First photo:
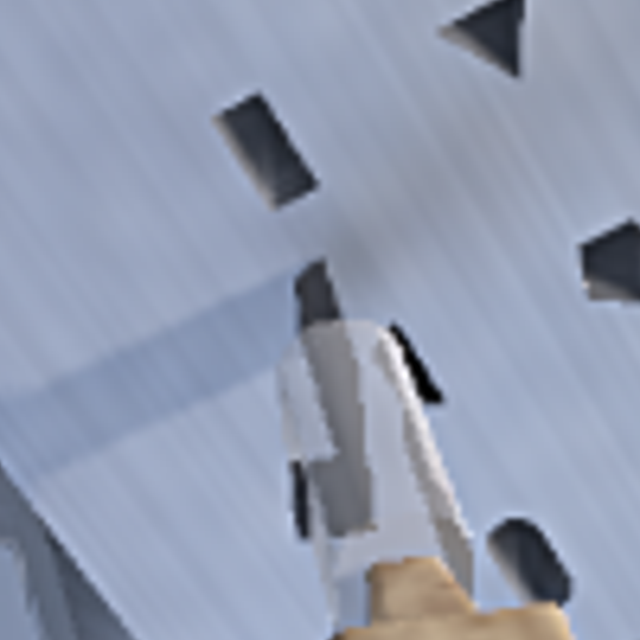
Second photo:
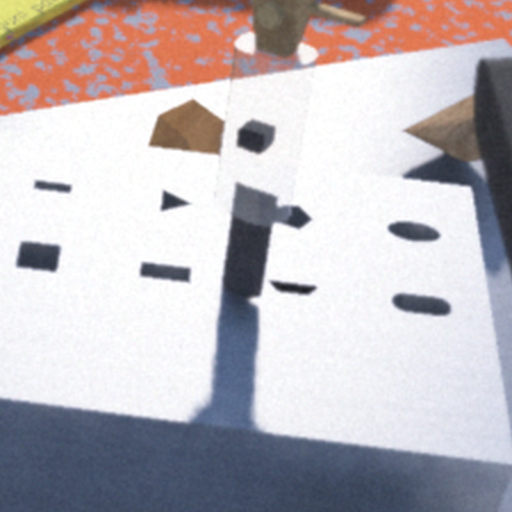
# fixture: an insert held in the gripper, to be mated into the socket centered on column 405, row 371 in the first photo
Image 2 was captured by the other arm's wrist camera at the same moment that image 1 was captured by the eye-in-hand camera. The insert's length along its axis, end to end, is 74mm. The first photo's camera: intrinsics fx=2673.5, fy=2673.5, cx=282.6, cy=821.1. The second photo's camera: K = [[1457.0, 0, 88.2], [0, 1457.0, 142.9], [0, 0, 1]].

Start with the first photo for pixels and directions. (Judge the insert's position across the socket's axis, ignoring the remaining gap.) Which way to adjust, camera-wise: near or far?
Far.
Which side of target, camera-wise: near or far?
Near.
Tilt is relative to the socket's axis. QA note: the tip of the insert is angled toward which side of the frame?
Left
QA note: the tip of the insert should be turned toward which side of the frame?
Right
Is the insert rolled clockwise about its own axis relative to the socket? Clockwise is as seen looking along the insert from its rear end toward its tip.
Yes
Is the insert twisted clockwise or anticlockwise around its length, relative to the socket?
Clockwise
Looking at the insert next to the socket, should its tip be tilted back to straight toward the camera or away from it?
Its tip should be tilted back toward the camera.
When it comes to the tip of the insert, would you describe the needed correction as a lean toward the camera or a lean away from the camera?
Toward
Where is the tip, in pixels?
[311, 303]
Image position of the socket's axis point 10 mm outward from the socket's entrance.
[407, 443]
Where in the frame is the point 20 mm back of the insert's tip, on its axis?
[350, 426]
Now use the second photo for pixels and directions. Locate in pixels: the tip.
[238, 291]
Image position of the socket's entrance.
[293, 288]
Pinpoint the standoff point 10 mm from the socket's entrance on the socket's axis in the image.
[302, 242]
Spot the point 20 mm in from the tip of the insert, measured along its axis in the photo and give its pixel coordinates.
[255, 184]
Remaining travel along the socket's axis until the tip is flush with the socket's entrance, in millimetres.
0.6 mm
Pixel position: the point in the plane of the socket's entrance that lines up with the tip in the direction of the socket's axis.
[237, 294]
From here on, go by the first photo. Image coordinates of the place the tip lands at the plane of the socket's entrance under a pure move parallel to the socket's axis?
[311, 299]
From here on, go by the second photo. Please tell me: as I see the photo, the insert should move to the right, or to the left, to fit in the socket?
To the right
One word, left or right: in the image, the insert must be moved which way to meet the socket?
right
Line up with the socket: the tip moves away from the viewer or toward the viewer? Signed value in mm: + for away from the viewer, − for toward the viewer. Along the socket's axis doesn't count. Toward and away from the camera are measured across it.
4.2
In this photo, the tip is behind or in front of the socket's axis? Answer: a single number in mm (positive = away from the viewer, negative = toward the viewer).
-4.2
